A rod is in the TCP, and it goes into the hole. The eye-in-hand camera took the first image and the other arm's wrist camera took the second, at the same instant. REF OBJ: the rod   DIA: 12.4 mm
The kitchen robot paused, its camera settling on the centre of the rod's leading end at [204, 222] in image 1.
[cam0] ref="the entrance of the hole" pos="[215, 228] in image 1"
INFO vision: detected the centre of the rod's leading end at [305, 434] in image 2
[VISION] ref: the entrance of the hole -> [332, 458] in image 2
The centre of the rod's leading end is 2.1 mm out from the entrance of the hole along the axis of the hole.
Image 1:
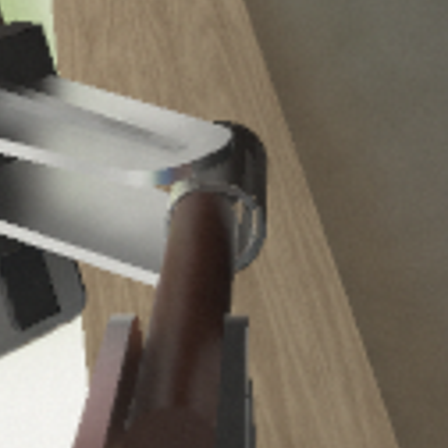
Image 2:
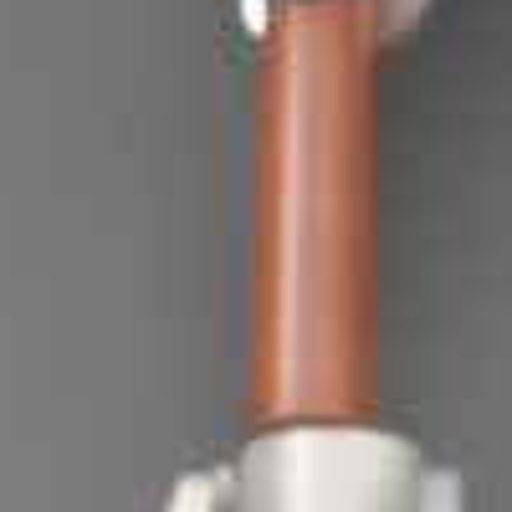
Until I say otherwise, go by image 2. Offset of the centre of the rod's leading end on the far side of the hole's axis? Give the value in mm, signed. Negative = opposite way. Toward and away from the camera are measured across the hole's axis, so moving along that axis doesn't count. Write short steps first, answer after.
Image 2: tip at [305, 434], hole at [332, 458]
Image 1: tip at [204, 222], hole at [215, 228]
Let g be the gap along the axis, d the offset away from image 2's camera, and s the offset to the right in image 2
s ≈ -2.7 mm
In image 2 it looks 2.4 mm out along the axis: 0.95 g - 0.31 d = 2.4
In image 1 it looks -2.2 mm across the axis (right is positive): 0.91 d + 0.41 s = -2.2
Solving: g = 2.1 mm, d = -1.2 mm
Answer: -1.2

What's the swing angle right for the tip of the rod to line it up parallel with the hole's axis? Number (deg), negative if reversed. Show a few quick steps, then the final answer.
Tip at [305, 434]
50 mm back along its center line: [314, 19]
If it were straight, that would be at [314, 19]
The difference has a component of 0.0 px left
At about 8.76 px/mm, that's 0.0 / 8.76 = 0.0 mm
Its back end leans asin(0.0 / 50) = 0° that way
Answer: 0
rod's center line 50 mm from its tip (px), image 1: [184, 360]
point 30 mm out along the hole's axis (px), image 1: [206, 303]
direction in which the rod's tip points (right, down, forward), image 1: [-0.02, -0.36, 0.93]
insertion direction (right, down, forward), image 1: [-0.02, -0.36, 0.93]
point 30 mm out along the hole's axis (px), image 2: [335, 196]
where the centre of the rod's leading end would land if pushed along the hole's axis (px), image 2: [305, 454]
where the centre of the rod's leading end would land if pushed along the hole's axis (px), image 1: [205, 217]

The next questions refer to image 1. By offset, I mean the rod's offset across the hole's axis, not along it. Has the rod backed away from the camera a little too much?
No

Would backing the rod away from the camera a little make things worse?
No

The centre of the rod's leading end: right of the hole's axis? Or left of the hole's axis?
left

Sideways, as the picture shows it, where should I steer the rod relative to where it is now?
Further right
